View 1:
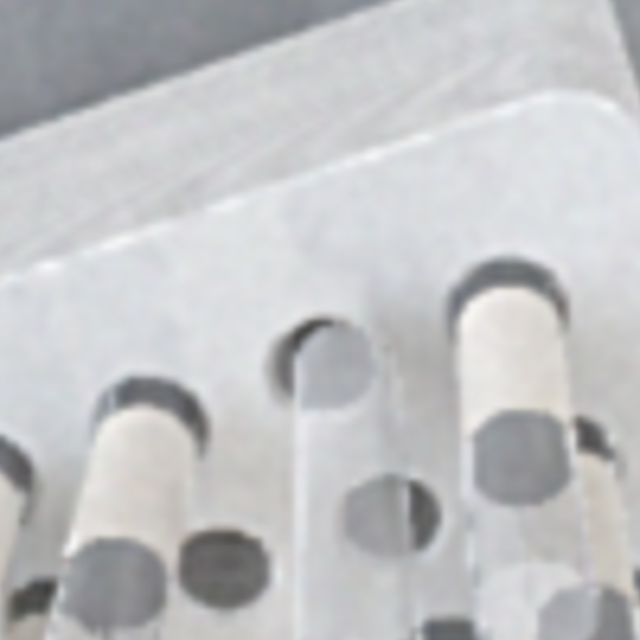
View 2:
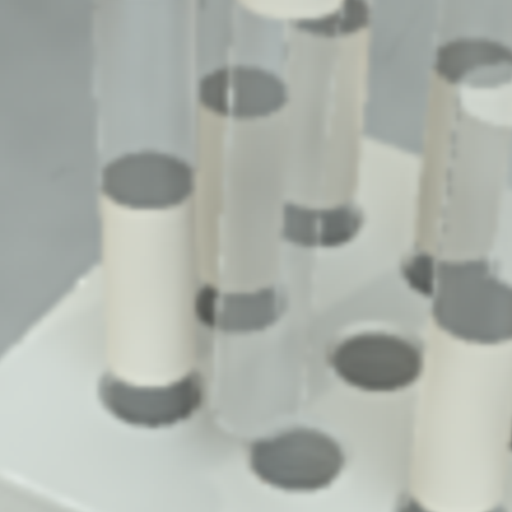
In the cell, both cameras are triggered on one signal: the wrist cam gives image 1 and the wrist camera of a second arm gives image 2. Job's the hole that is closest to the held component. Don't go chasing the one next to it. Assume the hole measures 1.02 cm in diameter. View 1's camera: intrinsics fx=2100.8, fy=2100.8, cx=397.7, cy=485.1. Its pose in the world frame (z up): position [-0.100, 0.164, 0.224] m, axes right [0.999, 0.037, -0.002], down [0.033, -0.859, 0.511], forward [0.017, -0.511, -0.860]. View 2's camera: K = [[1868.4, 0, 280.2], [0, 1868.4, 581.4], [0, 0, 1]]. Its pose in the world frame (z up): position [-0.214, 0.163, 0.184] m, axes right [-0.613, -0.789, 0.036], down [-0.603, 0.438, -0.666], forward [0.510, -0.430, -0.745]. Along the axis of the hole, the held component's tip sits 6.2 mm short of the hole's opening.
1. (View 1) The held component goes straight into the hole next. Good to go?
No. Swing the held component's back end 3.2 deg left and 4.7 deg towards the camera, pivoting on its tip. Move the held component 2 mm left and 4 mm away from the camera. Then slide it straight in.
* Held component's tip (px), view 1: [345, 362]
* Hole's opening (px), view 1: [325, 370]
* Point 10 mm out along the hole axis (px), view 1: [322, 420]
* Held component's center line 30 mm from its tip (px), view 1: [355, 557]
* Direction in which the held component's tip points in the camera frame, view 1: [-0.05, -0.58, 0.81]
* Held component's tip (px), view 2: [256, 414]
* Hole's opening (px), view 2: [297, 451]
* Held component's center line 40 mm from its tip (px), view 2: [283, 64]
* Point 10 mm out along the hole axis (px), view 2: [301, 382]
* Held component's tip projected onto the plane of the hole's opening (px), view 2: [255, 456]
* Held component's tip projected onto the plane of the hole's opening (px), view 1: [347, 332]
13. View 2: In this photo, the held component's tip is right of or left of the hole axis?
Left
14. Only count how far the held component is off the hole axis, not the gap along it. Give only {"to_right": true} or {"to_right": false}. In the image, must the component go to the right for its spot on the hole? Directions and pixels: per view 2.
{"to_right": true}
